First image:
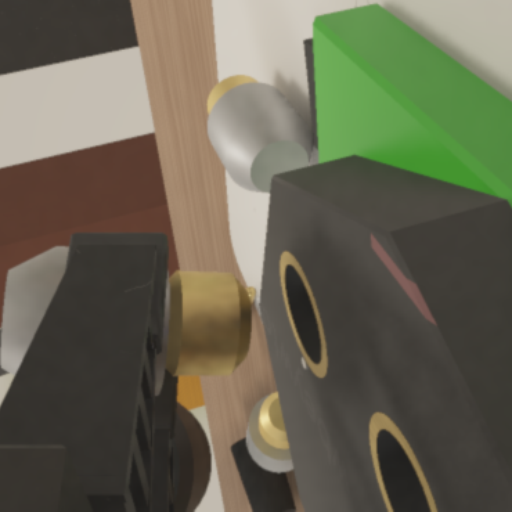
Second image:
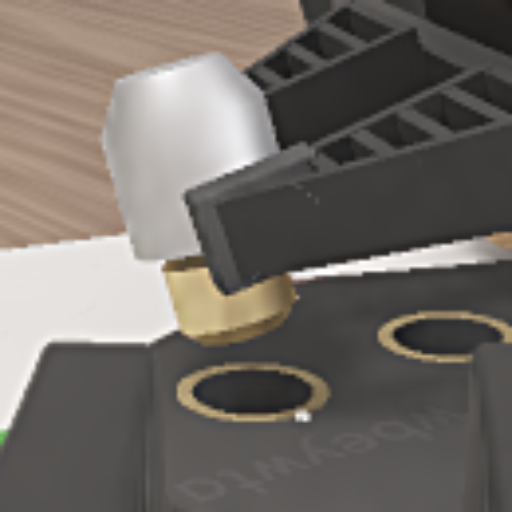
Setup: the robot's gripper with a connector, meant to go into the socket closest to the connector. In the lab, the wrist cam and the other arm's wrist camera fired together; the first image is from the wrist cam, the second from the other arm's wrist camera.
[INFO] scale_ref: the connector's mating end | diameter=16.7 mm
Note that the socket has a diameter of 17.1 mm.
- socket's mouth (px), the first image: (302, 313)
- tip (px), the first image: (243, 324)
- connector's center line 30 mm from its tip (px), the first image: (58, 319)
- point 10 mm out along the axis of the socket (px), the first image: (245, 330)
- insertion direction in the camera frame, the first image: [0.95, -0.24, 0.20]
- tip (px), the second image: (243, 330)
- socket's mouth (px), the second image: (252, 391)
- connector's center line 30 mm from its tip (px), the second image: (184, 123)
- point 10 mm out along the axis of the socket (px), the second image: (252, 325)
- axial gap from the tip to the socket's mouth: 10 mm
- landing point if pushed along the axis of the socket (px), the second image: (243, 395)
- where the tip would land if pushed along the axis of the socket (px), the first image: (298, 308)

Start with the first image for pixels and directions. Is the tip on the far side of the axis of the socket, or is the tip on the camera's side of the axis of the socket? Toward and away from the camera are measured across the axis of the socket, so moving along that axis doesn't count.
far side

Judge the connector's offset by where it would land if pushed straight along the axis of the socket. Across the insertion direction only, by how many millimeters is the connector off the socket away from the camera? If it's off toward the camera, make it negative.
+2 mm

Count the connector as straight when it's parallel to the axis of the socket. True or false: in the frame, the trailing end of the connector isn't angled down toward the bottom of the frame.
True

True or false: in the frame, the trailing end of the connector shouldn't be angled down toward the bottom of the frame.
False

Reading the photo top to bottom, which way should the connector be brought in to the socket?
Toward the bottom

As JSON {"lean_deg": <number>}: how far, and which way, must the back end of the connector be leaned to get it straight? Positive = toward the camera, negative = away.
{"lean_deg": -5}

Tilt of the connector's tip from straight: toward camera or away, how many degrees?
Away, 5°

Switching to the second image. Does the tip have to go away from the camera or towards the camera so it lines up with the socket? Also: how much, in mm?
away, 1 mm

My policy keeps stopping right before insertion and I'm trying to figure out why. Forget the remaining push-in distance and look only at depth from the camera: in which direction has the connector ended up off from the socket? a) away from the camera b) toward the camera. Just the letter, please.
b
